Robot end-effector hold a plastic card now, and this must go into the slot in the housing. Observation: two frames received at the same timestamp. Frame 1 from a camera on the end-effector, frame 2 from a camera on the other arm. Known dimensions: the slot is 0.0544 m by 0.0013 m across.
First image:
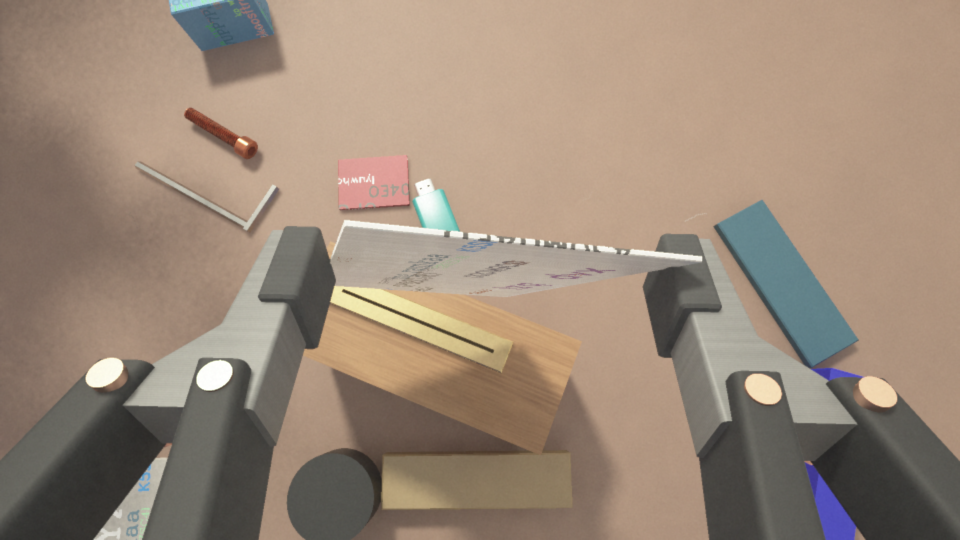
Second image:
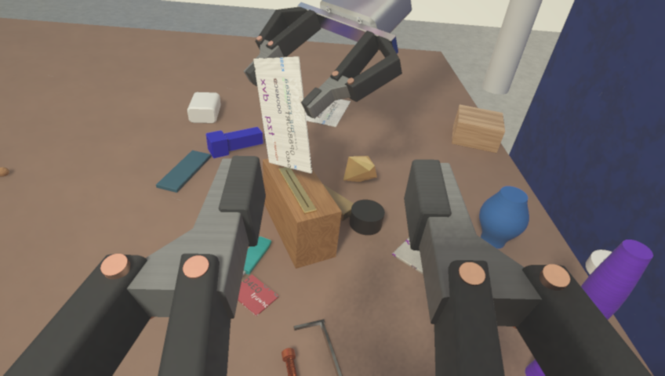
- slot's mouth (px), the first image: x=416, y=320
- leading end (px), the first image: x=418, y=290
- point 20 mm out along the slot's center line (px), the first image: x=408, y=312
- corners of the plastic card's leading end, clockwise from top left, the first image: x=326, y=282, x=500, y=294, x=500, y=297, x=326, y=285
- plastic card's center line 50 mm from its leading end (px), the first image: x=468, y=271
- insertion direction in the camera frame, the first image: [0.00, 0.22, 0.98]
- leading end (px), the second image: x=289, y=167
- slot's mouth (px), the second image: x=296, y=187
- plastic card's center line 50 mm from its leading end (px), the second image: x=281, y=106
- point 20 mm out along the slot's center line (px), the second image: x=297, y=168
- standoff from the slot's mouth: 22.3 mm
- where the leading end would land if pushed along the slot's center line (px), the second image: x=289, y=189
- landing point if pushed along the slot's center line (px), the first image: x=425, y=302
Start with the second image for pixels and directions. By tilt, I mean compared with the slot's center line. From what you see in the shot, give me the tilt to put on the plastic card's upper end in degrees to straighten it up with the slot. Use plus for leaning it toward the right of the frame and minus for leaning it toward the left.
8°
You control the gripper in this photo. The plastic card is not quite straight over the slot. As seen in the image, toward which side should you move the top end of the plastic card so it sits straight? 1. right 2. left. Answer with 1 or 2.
1
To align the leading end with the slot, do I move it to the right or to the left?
right
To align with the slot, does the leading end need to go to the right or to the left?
right
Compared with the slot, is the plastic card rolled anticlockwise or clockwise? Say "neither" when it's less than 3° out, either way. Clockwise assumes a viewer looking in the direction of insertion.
anticlockwise
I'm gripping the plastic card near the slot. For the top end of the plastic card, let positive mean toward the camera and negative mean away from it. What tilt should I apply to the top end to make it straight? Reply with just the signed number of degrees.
17
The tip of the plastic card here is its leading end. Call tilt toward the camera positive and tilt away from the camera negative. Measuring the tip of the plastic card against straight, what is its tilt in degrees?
+17°
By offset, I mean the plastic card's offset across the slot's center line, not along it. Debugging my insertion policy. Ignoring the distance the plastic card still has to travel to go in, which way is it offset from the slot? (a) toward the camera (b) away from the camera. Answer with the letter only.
a
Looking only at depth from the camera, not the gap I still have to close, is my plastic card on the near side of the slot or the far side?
It's on the near side.
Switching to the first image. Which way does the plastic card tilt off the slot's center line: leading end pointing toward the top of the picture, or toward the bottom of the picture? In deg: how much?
up, 5°
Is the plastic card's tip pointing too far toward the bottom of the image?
No
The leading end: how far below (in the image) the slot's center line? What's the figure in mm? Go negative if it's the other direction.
-6.1
